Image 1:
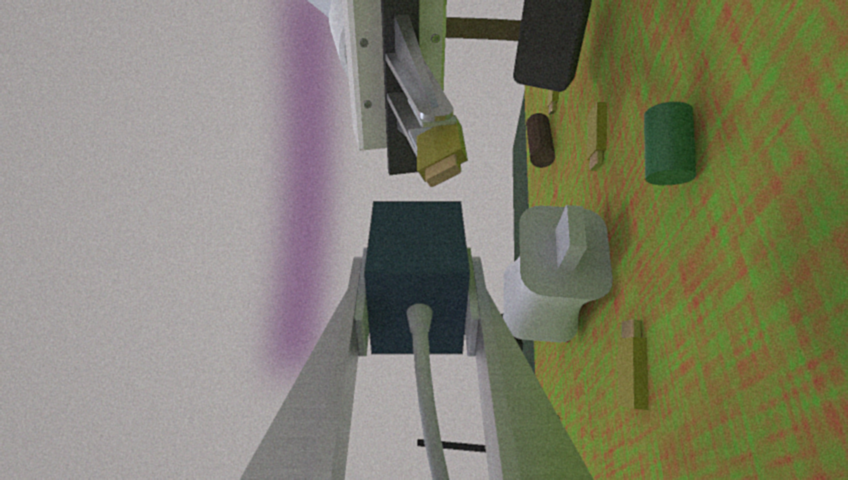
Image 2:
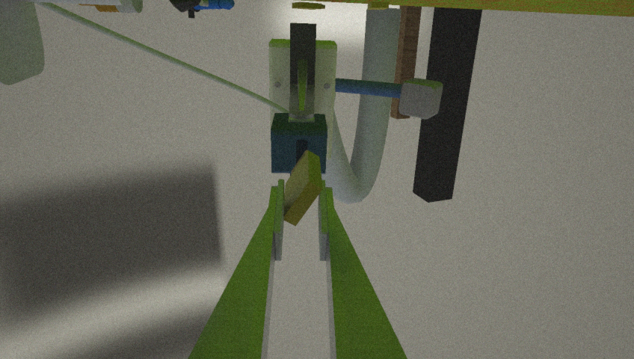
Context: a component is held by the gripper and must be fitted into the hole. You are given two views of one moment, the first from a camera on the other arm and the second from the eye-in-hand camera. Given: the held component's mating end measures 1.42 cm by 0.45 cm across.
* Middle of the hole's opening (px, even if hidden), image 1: (419, 233)
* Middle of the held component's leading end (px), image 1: (443, 176)
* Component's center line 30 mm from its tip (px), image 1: (440, 139)
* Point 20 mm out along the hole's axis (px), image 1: (419, 199)
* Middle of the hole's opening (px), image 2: (301, 152)
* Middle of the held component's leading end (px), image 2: (302, 163)
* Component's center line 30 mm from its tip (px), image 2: (302, 194)
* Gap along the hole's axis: 35 mm
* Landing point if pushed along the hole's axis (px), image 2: (302, 137)
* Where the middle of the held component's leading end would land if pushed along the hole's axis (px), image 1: (448, 232)
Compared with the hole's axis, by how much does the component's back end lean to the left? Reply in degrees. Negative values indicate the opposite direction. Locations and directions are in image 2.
0
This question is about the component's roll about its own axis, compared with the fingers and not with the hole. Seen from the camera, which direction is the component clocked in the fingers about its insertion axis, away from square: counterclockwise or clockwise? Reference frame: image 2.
clockwise
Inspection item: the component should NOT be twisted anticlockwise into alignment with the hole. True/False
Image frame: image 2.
False
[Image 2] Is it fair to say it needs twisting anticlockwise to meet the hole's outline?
Yes
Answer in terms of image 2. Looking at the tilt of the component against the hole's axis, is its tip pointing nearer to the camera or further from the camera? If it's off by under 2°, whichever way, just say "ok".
ok
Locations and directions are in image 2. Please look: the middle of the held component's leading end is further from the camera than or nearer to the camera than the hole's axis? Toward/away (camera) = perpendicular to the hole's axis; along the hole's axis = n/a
Nearer
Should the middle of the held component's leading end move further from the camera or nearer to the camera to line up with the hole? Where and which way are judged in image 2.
Further
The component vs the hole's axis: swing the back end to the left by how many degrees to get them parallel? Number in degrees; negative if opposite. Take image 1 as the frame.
-1
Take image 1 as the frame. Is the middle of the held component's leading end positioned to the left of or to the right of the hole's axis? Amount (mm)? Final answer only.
Right, 9 mm
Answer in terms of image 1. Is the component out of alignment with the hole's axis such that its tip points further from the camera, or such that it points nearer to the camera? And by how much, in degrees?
0°
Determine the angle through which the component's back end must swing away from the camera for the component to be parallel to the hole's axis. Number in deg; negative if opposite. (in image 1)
0
